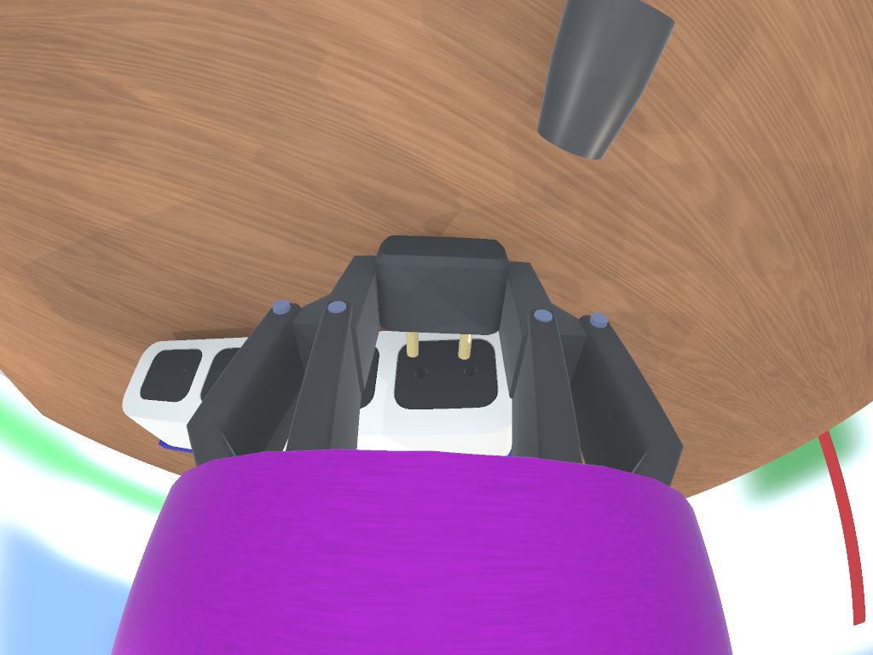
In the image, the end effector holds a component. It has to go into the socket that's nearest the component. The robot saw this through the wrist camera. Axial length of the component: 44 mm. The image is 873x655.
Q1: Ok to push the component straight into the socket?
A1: Not yet. Swing the component's rear end 9° left and 13° closer to the camera, pivoting on its tip. Move the component 1.7 mm right and 2.6 mm closer to the camera. Then slide it straight in.
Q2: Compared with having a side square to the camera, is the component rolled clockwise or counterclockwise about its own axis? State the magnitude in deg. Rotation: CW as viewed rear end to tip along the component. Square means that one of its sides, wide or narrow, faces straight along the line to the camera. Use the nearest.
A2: 0°
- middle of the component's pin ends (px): (438, 355)
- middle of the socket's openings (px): (445, 371)
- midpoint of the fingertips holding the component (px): (441, 289)
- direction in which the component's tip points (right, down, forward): [-0.03, 0.80, 0.60]
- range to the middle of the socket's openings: 14.5 cm
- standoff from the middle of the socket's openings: 8.0 mm
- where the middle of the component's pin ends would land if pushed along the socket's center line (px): (440, 367)
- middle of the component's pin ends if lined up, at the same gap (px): (443, 360)
